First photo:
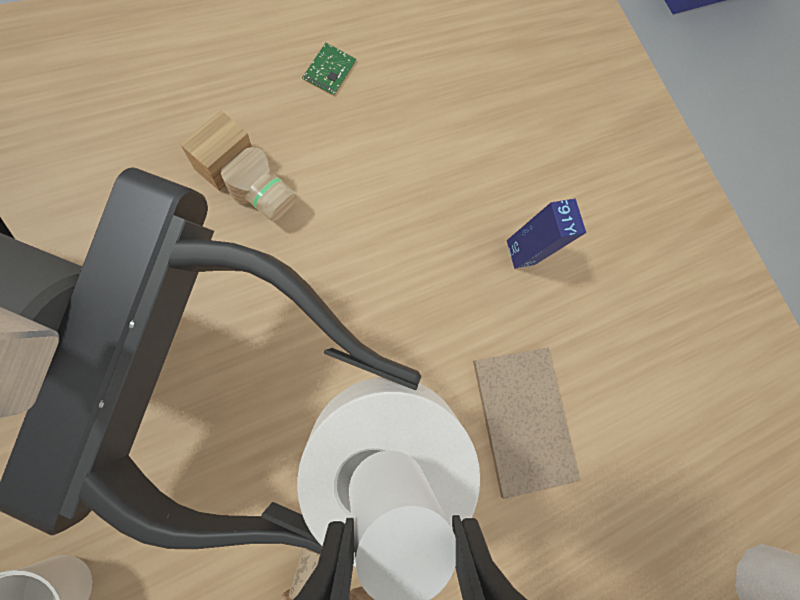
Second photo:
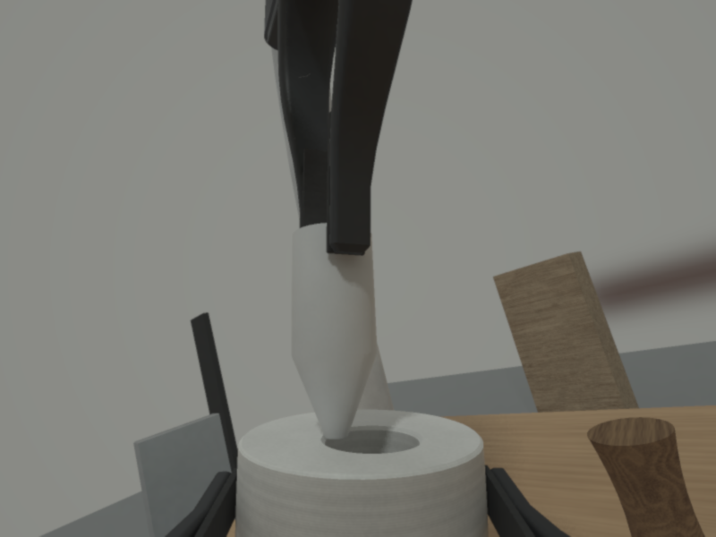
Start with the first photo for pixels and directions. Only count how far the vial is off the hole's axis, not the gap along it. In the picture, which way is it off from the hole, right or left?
right
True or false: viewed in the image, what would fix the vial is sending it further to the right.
False
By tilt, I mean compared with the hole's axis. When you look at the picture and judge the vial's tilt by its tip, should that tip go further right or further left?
The tip should go further right.
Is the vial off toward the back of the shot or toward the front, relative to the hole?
Toward the front
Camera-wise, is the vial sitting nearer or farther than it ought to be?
nearer
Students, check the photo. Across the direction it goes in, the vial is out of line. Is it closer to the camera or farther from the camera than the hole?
Closer
